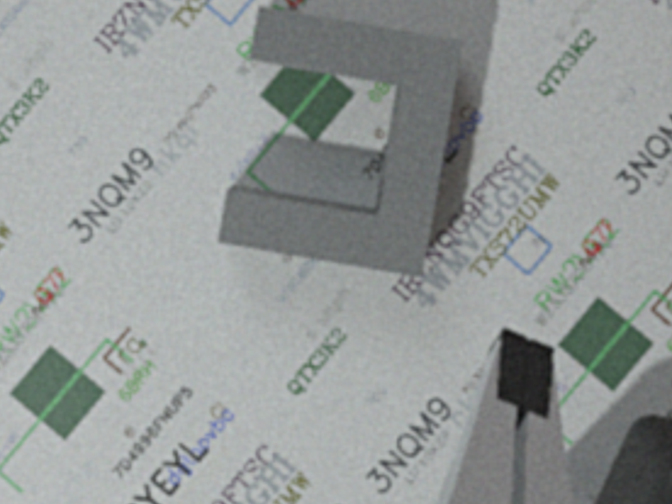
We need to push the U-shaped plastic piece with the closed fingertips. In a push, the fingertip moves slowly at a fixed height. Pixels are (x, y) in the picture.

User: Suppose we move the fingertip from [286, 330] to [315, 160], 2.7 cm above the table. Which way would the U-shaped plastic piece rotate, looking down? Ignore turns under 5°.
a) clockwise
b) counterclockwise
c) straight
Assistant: a

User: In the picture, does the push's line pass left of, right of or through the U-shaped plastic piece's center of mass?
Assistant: Left of it

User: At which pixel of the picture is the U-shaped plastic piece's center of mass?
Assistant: [357, 143]

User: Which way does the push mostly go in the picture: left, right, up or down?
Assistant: up
